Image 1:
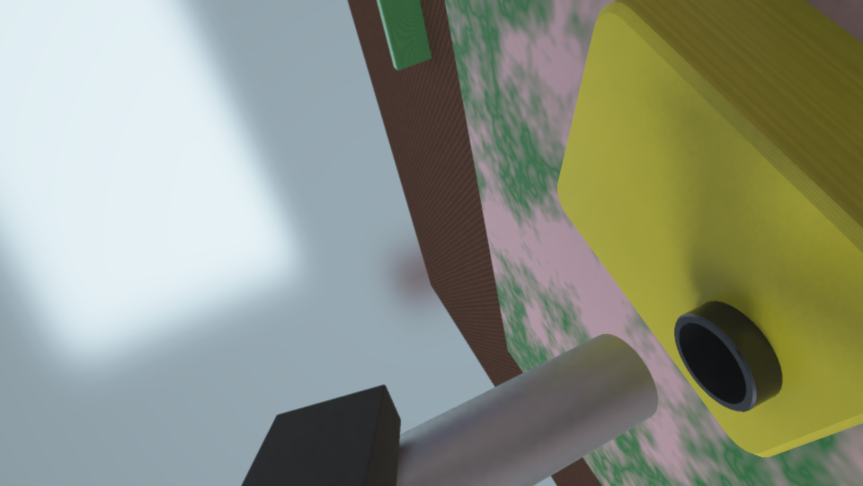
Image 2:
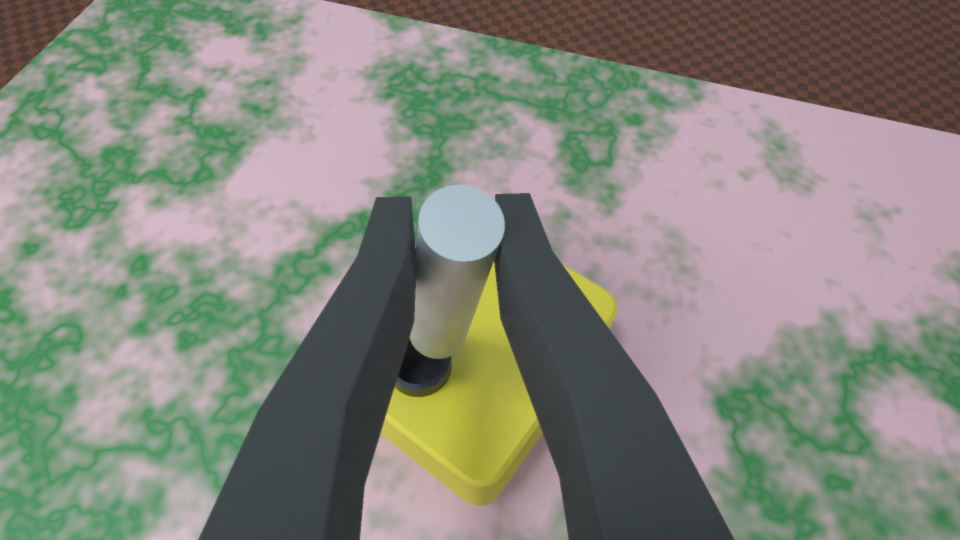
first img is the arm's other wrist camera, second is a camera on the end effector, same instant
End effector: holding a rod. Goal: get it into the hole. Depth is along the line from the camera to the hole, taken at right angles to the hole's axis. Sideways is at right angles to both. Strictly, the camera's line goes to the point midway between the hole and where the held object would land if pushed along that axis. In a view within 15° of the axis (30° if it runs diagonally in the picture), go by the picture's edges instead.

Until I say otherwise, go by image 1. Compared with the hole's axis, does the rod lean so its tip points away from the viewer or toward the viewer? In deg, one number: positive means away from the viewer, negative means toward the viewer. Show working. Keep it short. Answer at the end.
If it were straight, the rod would be seen about 69° from end-on
It's seen about 59° from end-on
Its tail end leans 69 - 59 = 10° toward the viewer, so its tip points away from the viewer
Answer: 10
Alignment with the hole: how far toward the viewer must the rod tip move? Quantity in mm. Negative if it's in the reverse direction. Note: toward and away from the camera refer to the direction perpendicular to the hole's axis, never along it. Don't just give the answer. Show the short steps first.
Image 1: tip at [622, 375], hole at [710, 362]
Image 2: tip at [437, 330], hole at [418, 358]
Let g be the gap along the axis, d the offset away from image 1's camera, and s the offset downward in image 1
s ≈ -5.1 mm
In image 1 it looks 13.9 mm out along the axis: 0.88 g + 0.47 d + 0.01 s = 13.9
In image 2 it looks 6.7 mm across the axis (right is positive): -0.57 d - 0.82 s = 6.7
Solving: g = 18.2 mm, d = -4.4 mm
Answer: -4.4
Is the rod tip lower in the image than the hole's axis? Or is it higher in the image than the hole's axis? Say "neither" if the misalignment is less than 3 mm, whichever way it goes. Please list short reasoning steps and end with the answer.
Tip at [622, 375], hole at [710, 362]
Gap along the axis ≈ 18.2 mm
Pushed straight in, it lands at [704, 333]
Its miss has a component of 29.1 px toward the top of the picture
Scale that way ≈ 5.7 px/mm
Offset = 29.1 / 5.7 = 5.1 mm
Answer: Higher
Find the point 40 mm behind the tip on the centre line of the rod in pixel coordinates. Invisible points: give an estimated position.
[429, 479]
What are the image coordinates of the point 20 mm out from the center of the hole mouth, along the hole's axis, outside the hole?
[622, 409]
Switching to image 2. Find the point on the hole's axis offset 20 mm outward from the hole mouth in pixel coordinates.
[413, 329]
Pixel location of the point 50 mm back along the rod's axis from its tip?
[454, 255]
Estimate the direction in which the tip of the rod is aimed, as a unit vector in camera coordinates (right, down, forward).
[-0.13, 0.41, 0.90]
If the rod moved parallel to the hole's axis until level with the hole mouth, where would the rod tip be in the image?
[440, 356]
